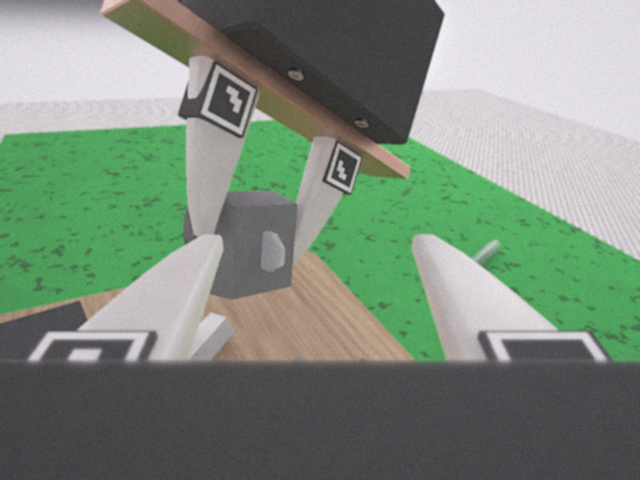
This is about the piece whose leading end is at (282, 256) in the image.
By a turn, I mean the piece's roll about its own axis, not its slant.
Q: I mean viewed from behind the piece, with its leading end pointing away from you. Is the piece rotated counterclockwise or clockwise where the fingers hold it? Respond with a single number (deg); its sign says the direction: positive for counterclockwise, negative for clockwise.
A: -20

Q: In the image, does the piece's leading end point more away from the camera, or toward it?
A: toward

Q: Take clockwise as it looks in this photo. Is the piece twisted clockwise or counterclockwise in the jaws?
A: counterclockwise
